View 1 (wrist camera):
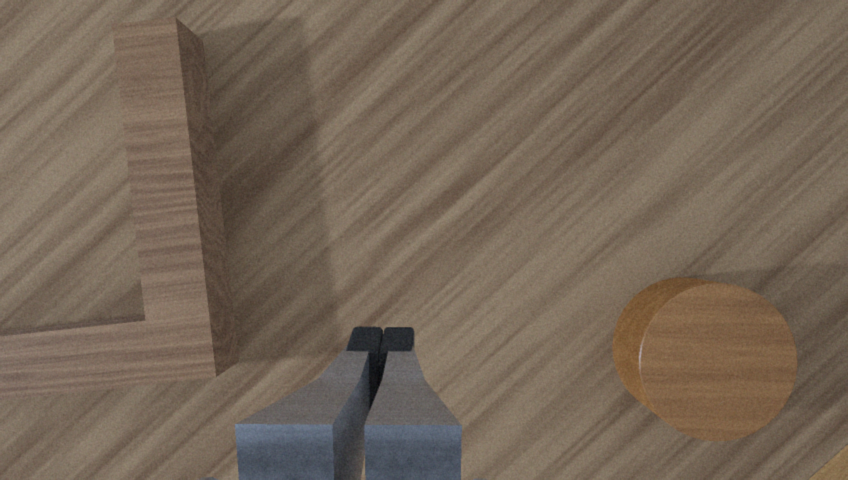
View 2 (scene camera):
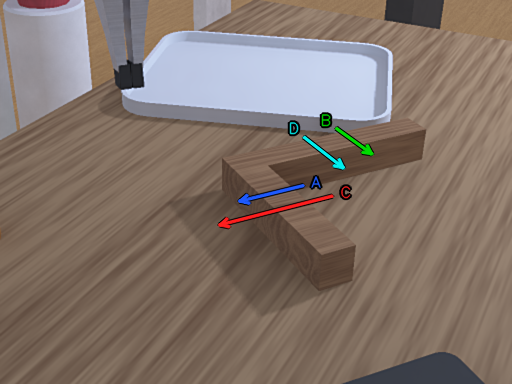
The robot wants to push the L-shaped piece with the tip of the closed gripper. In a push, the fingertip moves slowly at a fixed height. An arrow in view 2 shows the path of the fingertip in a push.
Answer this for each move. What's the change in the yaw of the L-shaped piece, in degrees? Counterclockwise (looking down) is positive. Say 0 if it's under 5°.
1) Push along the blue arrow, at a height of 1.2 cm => 0
